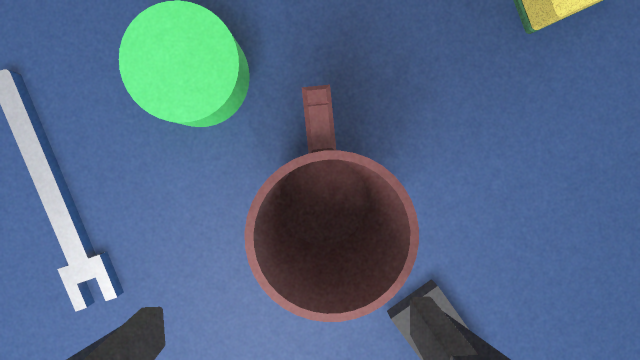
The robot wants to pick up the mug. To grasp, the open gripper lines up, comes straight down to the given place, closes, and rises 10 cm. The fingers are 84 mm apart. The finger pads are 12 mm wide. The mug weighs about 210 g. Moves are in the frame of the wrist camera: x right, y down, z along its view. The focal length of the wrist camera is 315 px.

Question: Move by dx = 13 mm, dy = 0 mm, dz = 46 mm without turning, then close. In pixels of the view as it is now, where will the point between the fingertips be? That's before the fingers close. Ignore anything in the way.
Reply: (323, 279)

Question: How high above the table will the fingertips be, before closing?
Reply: 74 mm

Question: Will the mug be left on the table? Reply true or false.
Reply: true
